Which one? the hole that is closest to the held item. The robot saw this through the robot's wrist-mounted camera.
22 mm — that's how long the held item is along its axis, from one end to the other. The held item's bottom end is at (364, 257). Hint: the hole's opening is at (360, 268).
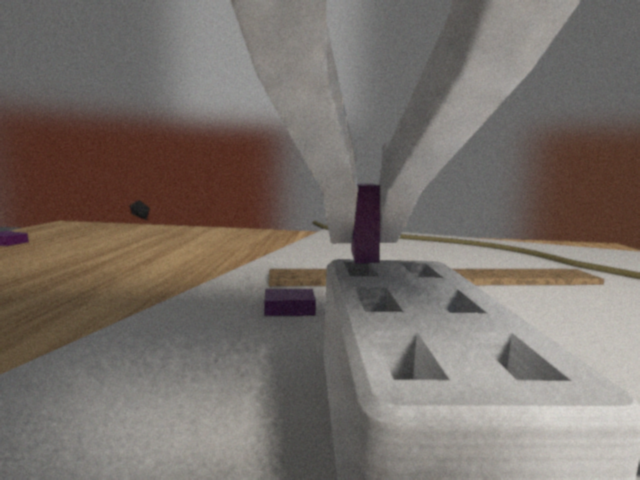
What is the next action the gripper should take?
Tilt the held item's top 3° right, pivoting on its bottom. Roll it 3° counterclockwise, as seen from its top. Move the held item 1.2 mm left. Then slide it straight in.
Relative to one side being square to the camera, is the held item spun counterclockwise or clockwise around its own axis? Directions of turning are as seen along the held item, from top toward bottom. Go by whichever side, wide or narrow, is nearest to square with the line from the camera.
counterclockwise
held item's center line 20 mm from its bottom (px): (364, 192)
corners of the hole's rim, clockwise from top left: (343, 261), (369, 261), (379, 276), (349, 276)
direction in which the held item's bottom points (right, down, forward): [0.02, 0.99, 0.17]
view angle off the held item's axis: 78°
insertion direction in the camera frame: [-0.03, 0.98, 0.19]
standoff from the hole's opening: 3.6 mm
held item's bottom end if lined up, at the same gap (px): (360, 257)
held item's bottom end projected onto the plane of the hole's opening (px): (364, 268)
